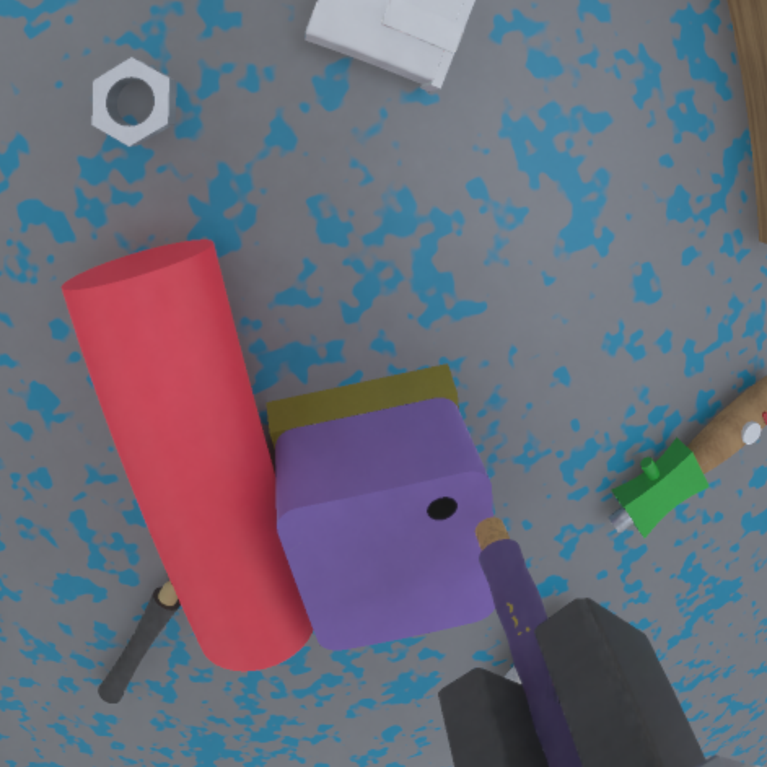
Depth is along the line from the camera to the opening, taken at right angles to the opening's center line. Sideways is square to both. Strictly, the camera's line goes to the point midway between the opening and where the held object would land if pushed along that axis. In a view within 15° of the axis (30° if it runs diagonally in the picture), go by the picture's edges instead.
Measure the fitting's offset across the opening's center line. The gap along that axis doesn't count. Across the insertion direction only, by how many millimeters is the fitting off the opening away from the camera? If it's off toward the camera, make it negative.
+4 mm
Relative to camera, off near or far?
Far
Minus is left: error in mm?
8 mm
